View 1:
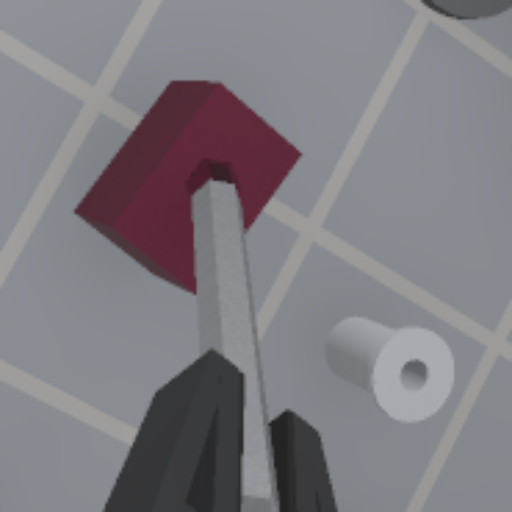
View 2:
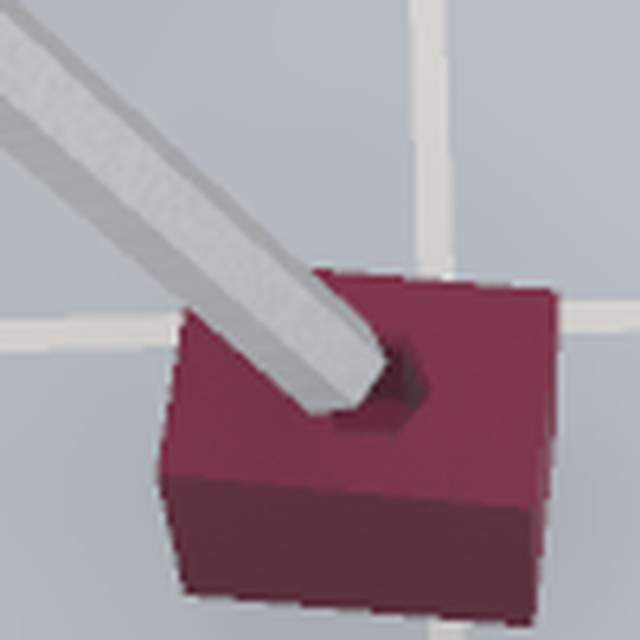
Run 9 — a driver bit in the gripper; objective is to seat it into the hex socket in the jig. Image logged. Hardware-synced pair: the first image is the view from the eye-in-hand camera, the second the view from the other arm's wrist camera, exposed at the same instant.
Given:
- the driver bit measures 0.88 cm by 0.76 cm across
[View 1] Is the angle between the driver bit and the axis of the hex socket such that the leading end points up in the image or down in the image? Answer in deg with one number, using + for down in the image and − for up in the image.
-26.0

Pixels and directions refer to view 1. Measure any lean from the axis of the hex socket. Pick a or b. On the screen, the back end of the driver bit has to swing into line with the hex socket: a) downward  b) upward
b

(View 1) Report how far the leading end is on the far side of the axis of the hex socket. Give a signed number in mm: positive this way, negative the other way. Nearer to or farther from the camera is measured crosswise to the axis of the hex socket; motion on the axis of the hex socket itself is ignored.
0

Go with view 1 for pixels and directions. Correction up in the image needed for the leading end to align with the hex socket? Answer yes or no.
Yes

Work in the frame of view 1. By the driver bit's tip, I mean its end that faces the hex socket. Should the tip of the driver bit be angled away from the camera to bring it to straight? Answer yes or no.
no

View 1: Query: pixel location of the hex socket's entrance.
[213, 187]

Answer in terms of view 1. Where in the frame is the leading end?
[216, 199]

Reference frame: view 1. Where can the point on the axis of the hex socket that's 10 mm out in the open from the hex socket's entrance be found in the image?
[235, 192]

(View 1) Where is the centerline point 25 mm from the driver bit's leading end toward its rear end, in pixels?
[223, 276]

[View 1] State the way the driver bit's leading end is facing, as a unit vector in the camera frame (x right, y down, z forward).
[-0.02, -0.42, 0.91]

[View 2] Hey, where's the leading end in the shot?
[344, 372]

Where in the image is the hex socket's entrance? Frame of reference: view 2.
[368, 384]

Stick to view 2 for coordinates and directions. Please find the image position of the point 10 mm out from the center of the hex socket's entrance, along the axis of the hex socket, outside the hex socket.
[363, 326]

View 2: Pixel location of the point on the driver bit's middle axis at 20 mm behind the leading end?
[211, 254]

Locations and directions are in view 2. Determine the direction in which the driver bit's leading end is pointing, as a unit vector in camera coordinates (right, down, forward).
[0.48, 0.44, 0.76]

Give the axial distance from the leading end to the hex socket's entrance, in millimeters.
3

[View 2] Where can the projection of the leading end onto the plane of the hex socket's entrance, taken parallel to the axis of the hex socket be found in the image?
[346, 389]

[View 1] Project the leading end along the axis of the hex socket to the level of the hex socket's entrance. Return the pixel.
[210, 198]

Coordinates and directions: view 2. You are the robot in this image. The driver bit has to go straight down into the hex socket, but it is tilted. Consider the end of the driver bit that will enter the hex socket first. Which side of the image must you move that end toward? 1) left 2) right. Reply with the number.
1
